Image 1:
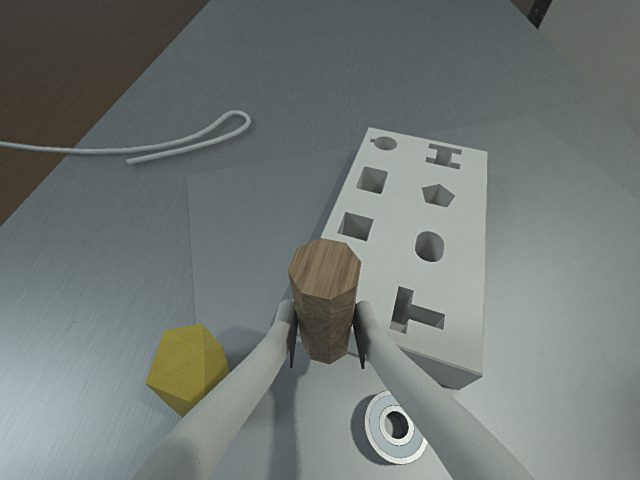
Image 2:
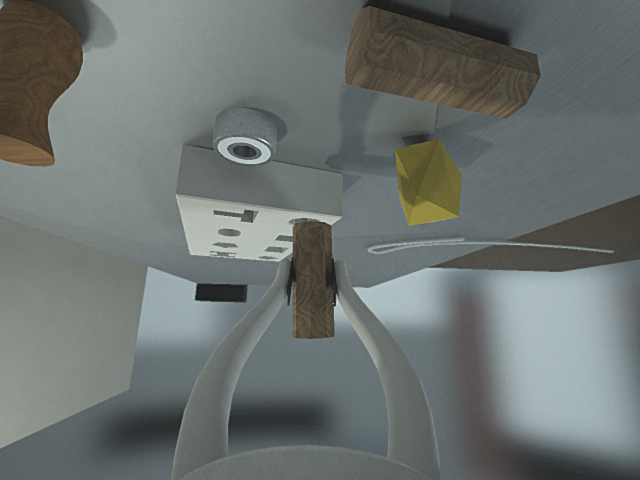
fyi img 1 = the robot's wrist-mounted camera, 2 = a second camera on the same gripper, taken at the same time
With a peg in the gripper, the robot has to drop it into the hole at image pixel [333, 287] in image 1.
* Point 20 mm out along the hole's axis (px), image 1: (335, 269)

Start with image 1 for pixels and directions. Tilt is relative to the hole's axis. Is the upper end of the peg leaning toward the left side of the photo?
Yes

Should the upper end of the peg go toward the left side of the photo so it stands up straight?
No
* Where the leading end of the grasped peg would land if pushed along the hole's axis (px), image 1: (325, 347)
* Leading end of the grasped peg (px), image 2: (311, 226)
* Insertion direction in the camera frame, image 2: [0.02, -0.97, 0.24]
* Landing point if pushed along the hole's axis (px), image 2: (312, 207)

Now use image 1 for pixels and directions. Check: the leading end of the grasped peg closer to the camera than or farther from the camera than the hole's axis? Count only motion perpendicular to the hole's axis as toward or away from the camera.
Closer
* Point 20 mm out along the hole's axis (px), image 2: (304, 250)
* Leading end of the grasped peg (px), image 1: (326, 339)
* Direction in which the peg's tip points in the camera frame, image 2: [-0.02, -0.97, 0.22]
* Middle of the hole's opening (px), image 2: (305, 223)
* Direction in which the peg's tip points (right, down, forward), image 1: [0.02, 0.62, 0.78]
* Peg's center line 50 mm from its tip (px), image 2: (313, 309)
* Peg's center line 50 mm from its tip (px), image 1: (325, 289)
